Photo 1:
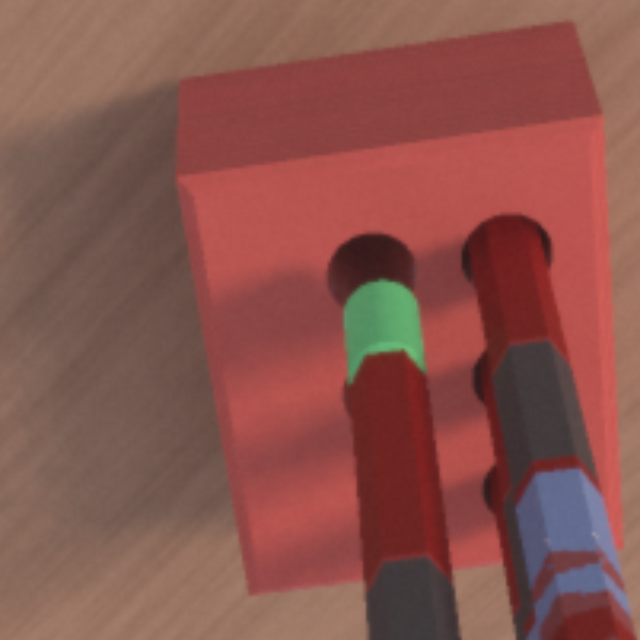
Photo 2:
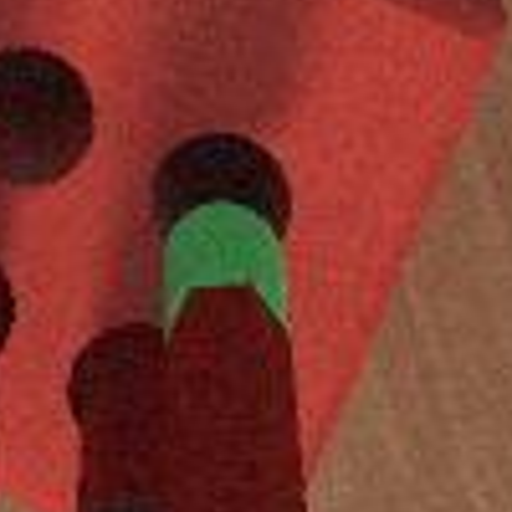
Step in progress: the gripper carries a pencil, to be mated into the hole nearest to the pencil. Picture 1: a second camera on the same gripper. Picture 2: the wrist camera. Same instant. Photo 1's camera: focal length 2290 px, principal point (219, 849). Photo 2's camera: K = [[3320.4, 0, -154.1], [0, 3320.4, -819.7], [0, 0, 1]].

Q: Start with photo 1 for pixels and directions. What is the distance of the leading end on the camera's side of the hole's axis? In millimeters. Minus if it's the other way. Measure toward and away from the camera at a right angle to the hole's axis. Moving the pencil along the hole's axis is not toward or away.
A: 0.2

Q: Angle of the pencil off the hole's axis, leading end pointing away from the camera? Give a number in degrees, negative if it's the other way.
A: -1

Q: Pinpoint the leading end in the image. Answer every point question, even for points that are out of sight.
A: (380, 310)

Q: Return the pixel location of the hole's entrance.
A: (371, 275)

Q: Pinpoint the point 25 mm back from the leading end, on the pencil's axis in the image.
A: (393, 433)

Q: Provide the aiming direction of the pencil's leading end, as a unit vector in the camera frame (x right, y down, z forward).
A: [0.00, -0.65, 0.76]

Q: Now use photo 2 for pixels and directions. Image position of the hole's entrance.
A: (220, 203)

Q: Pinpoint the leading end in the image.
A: (222, 256)

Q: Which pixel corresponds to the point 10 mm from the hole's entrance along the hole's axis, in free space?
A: (223, 254)

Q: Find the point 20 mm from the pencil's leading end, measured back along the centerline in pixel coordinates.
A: (227, 370)

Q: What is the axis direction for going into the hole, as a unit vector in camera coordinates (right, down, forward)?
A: [0.09, -0.03, 1.00]

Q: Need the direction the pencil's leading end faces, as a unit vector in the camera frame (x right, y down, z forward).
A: [0.10, -0.02, 0.99]

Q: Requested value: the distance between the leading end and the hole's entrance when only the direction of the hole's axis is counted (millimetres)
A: 8.9

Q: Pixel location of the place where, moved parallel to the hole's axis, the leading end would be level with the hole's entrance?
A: (220, 211)

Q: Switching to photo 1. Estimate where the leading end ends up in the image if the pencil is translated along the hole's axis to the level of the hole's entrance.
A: (376, 272)

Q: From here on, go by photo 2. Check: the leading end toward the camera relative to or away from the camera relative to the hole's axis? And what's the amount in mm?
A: 0.6 mm away
